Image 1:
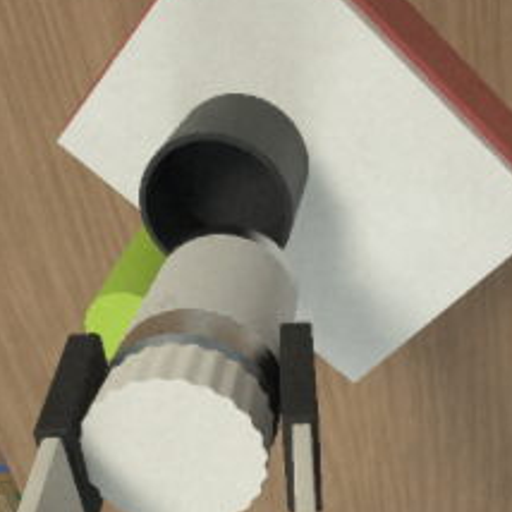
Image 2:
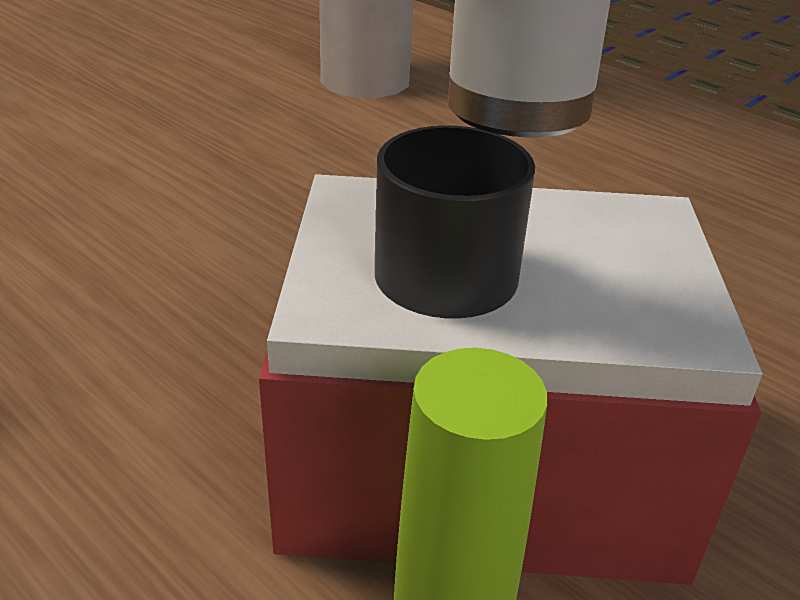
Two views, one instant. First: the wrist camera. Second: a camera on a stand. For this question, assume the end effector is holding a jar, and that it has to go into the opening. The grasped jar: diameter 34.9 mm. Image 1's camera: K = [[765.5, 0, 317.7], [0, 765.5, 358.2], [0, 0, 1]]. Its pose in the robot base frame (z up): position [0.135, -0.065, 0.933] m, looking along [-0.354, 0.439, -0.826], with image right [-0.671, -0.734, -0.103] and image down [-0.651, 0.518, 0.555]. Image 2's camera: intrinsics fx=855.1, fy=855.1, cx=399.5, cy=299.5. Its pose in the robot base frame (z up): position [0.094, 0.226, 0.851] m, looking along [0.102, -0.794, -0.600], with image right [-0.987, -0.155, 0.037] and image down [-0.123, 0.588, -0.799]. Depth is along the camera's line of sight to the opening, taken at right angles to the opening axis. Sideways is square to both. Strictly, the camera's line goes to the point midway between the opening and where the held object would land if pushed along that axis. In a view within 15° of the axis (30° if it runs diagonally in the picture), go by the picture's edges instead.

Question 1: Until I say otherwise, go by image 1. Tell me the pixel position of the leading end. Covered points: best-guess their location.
(231, 286)
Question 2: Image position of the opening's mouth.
(215, 210)
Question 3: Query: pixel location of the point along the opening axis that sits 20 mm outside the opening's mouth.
(197, 243)
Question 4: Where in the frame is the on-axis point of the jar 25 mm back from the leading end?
(215, 332)
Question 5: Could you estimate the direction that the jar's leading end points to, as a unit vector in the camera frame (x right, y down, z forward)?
[0.04, -0.50, 0.87]
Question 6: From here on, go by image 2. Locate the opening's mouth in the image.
(456, 159)
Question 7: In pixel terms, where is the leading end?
(518, 114)
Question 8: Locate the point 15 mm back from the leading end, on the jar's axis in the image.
(525, 53)
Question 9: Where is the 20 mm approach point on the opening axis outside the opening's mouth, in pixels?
(462, 87)
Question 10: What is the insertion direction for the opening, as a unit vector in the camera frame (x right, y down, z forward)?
[-0.04, 0.80, 0.60]
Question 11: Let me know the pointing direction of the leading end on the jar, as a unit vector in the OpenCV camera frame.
[-0.04, 0.85, 0.52]
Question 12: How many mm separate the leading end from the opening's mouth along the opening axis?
16 mm
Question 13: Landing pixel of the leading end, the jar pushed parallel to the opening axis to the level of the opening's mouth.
(510, 173)
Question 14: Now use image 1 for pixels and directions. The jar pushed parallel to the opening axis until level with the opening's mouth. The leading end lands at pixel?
(242, 258)
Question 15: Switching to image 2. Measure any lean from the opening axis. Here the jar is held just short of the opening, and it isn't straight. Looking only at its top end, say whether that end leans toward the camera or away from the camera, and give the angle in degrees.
Away from the camera, 5.3°
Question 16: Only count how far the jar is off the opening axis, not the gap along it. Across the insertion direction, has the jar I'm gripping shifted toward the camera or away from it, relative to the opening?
It has shifted toward the camera.
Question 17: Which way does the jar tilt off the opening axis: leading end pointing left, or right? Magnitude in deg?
Right, 0.4°
